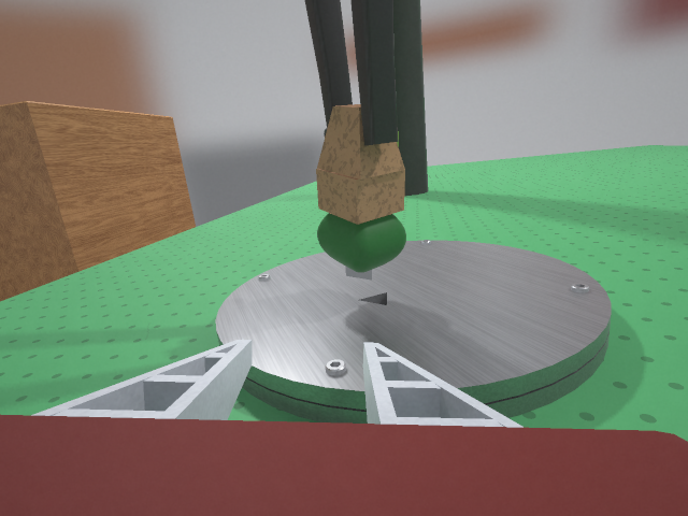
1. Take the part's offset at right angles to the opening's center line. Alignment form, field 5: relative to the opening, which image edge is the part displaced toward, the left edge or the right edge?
Left edge
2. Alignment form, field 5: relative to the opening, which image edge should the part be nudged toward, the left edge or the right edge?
Right edge
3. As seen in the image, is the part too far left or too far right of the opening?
Too far left
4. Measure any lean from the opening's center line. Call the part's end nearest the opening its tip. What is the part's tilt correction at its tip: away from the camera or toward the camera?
The tip needs 9° toward the camera.
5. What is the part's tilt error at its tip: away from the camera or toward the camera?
The tip is off by 9° away from the camera.
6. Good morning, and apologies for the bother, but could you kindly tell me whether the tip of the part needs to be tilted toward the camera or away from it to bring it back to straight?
Toward
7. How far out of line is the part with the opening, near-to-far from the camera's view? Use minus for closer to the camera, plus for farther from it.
+4 mm
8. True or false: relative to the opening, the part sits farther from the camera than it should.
True
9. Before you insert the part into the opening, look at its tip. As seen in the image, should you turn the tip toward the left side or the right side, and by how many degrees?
The right side, 4 degrees
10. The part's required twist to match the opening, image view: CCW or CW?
CW
